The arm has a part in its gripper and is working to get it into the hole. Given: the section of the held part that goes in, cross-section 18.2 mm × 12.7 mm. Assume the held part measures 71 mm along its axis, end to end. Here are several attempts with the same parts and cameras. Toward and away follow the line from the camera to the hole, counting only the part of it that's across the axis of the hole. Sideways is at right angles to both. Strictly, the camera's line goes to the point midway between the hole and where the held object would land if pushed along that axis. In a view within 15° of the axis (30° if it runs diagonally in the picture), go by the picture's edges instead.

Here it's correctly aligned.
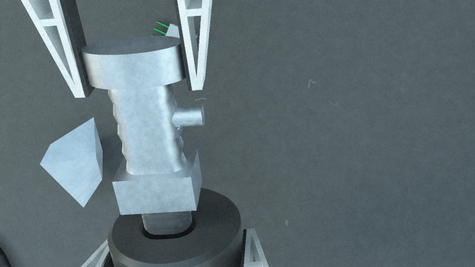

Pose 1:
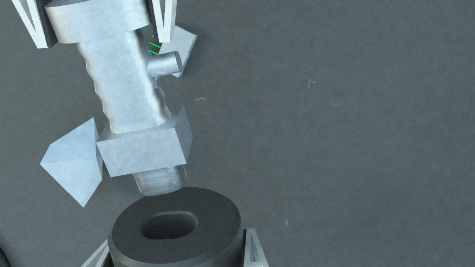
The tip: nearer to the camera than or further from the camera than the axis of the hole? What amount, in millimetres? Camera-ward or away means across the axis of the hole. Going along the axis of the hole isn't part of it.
Further, 2 mm
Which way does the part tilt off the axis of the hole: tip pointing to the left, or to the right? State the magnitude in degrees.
Right, 7°
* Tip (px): [164, 185]

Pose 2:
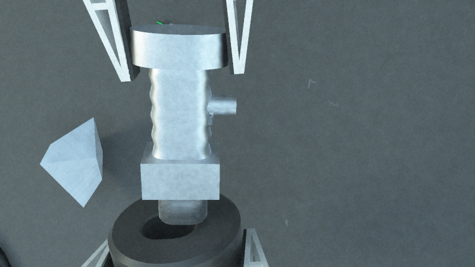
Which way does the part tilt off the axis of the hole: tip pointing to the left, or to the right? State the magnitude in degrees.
Left, 8°
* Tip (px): [183, 216]

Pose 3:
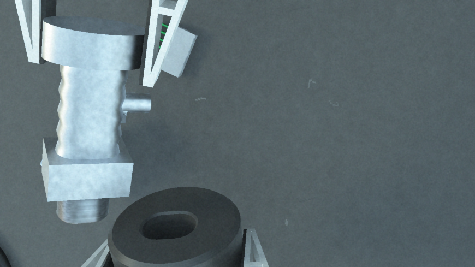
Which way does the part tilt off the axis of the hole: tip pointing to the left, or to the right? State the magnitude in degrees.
Left, 17°
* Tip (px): [82, 213]

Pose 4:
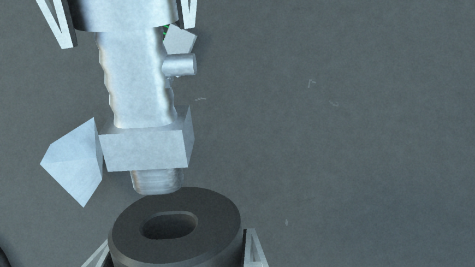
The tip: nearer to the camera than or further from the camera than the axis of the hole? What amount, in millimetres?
Nearer, 1 mm
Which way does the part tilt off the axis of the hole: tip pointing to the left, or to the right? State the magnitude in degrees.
0°
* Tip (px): [159, 185]

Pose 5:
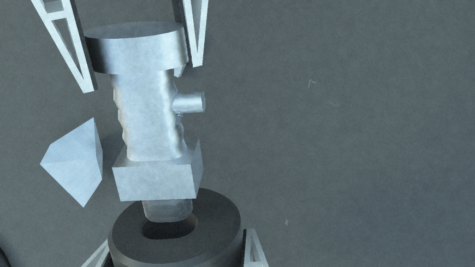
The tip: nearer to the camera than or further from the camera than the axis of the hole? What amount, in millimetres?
Further, 1 mm
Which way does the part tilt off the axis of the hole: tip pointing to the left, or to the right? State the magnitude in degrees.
0°
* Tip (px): [169, 212]

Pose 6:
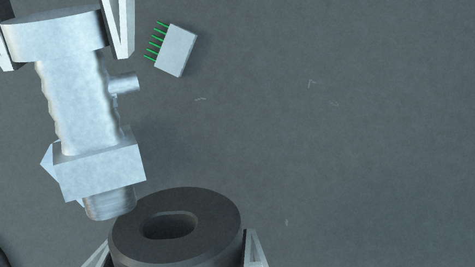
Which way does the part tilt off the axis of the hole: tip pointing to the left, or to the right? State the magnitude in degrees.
Right, 1°
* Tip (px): [112, 208]

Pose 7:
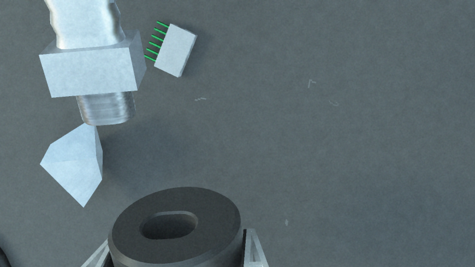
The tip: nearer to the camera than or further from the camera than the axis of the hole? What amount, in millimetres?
Further, 7 mm
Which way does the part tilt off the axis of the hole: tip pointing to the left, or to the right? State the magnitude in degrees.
0°
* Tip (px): [110, 117]
